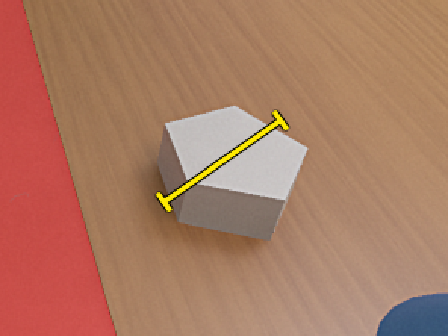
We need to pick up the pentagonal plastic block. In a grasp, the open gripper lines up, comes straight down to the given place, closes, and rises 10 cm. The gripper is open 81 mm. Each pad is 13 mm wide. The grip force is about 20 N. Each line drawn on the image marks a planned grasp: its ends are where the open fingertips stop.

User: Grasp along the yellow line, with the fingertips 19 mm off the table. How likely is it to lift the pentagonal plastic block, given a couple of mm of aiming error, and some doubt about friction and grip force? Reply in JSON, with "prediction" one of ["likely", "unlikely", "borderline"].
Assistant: {"prediction": "likely"}
